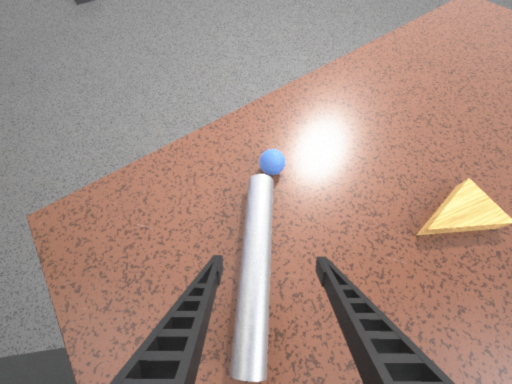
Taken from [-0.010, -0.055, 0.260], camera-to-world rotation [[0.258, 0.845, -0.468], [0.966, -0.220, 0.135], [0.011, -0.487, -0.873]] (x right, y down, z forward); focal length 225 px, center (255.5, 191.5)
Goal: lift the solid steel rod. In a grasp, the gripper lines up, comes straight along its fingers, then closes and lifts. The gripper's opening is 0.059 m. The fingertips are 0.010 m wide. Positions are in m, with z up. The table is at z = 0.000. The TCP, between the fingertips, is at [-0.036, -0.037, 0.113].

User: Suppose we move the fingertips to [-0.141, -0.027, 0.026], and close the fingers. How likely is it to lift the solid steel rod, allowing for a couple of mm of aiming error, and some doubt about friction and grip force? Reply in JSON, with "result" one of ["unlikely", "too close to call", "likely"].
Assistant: {"result": "unlikely"}

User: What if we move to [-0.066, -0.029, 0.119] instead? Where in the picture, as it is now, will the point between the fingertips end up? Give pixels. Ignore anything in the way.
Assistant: [269, 215]

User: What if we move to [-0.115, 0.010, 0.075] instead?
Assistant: [290, 178]
